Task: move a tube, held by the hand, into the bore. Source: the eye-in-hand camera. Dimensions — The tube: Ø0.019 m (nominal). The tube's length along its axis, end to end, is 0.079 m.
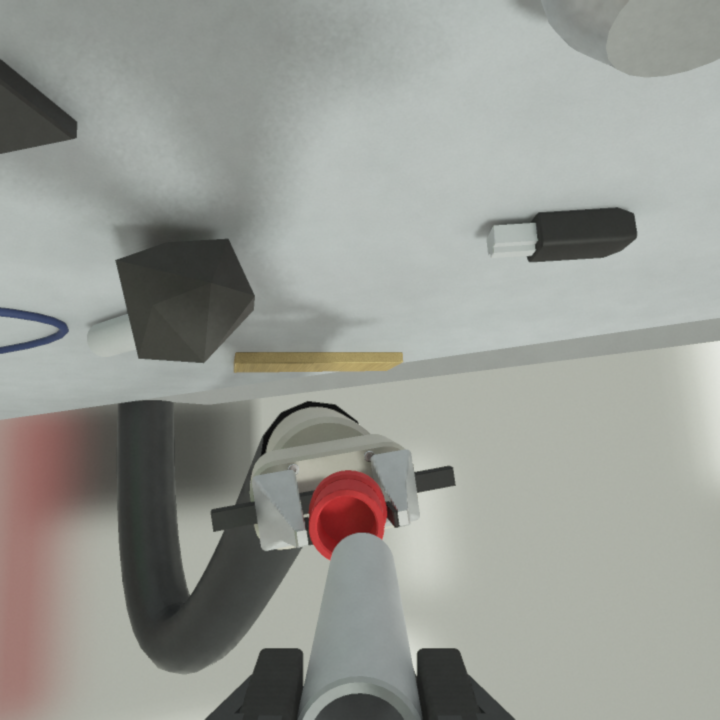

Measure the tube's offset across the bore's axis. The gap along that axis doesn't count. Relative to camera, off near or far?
Far

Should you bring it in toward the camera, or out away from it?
In toward the camera

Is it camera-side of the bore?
No.

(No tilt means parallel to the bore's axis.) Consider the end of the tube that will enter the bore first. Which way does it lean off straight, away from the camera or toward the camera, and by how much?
Away from the camera, 4°

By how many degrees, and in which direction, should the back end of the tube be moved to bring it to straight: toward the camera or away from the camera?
4°, away from the camera

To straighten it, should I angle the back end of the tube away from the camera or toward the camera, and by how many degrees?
Away from the camera, 4 degrees

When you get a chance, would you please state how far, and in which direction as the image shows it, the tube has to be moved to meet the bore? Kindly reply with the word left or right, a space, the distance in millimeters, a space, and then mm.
left 5 mm

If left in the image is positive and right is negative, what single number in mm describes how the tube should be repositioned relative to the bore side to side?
+5 mm
